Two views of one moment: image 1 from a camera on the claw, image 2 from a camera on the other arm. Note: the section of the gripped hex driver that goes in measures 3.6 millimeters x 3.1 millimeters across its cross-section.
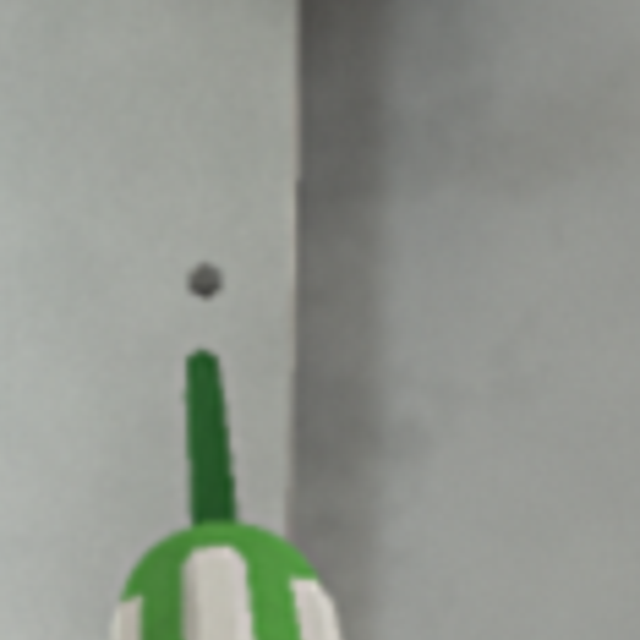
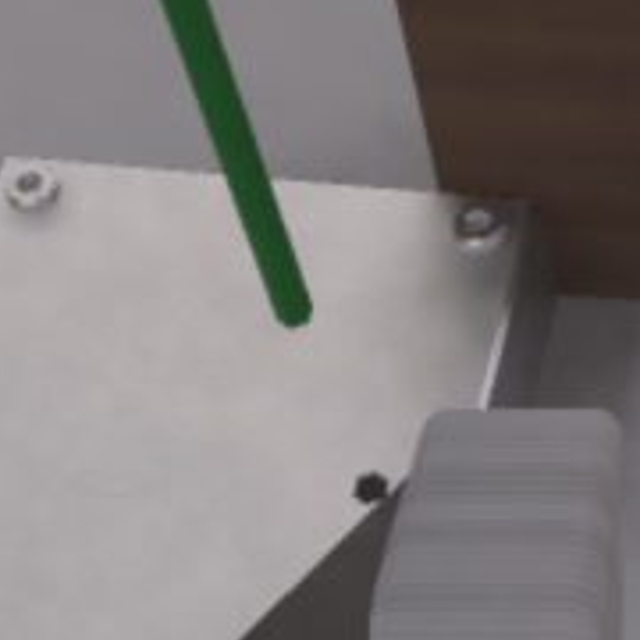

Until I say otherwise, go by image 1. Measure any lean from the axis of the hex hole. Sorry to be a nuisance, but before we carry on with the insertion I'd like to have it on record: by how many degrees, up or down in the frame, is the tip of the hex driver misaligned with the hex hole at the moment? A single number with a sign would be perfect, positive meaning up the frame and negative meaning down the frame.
+3.3°

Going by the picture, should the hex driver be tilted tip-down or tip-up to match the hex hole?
tip-down

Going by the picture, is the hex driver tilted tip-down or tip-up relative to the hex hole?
tip-up

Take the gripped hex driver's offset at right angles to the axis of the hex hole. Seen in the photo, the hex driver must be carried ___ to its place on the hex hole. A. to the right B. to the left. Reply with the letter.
A

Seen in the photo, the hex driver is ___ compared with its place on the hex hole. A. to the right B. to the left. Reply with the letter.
B

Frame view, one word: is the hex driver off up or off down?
down
